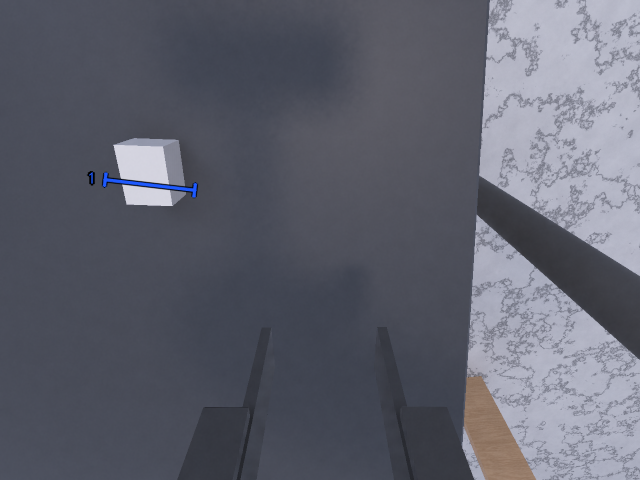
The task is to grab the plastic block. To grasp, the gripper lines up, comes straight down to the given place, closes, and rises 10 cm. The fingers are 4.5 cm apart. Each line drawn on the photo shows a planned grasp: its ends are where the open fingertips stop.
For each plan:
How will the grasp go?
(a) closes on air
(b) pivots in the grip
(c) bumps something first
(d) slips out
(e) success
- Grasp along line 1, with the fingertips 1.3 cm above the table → e
